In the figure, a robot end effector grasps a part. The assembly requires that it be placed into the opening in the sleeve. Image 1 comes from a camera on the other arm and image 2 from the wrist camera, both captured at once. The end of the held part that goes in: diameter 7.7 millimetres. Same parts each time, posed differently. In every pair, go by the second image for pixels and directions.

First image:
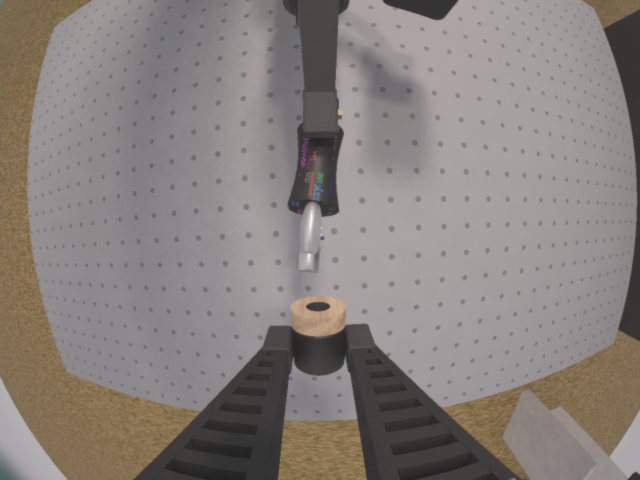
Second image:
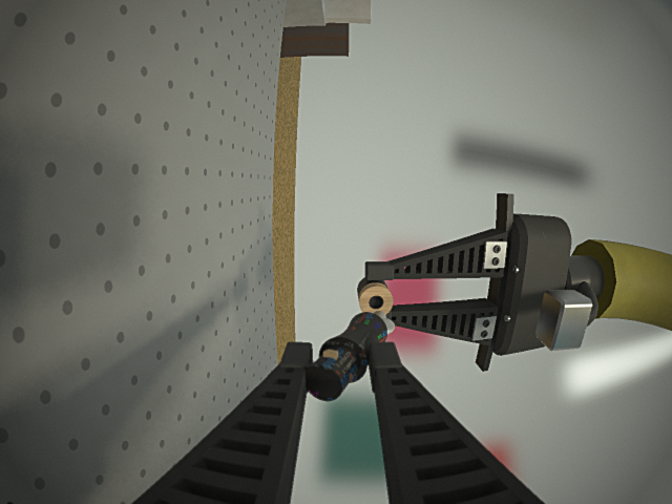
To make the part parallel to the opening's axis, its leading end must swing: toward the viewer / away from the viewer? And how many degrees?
toward, 13°

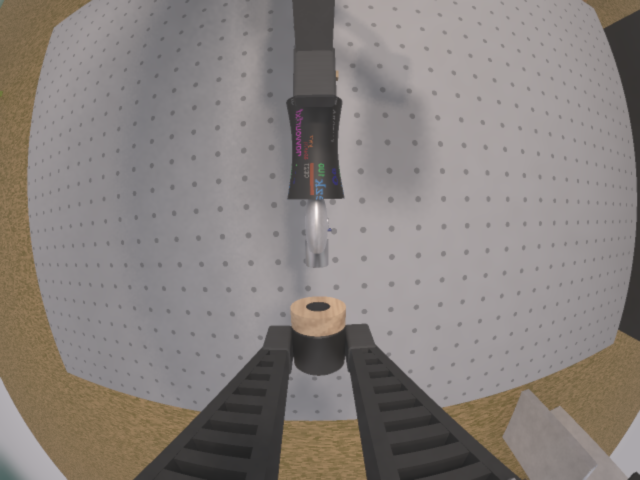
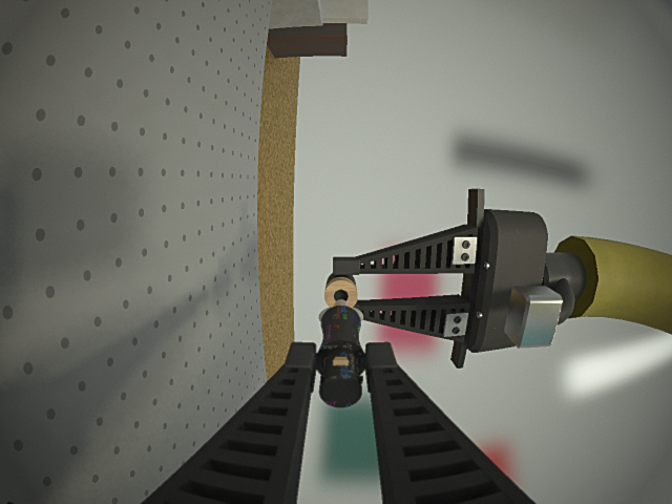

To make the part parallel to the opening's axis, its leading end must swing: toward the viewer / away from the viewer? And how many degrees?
0°

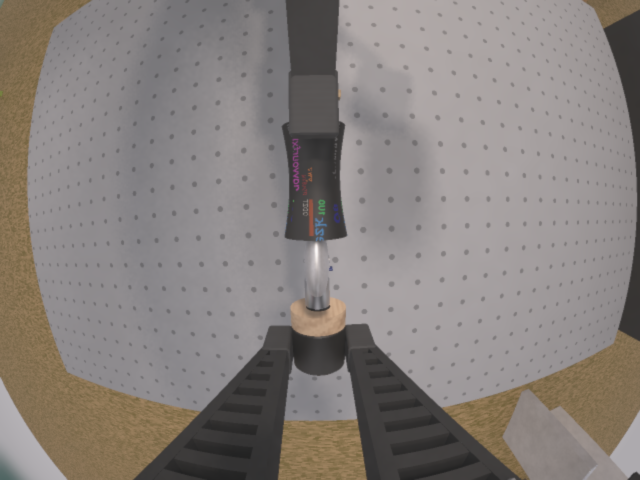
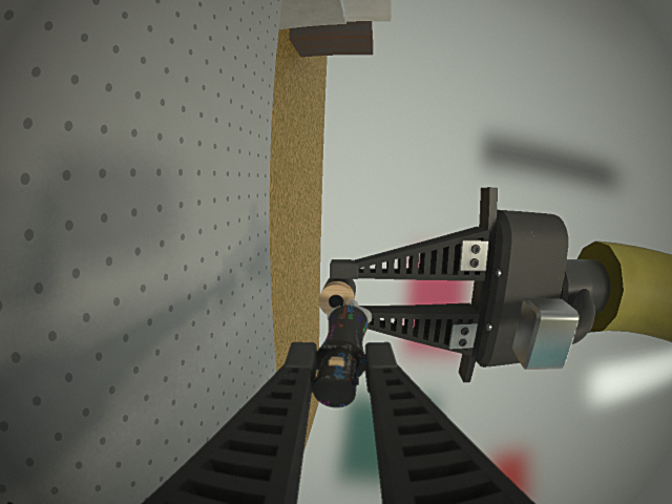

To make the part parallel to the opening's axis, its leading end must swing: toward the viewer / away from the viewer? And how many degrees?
0°
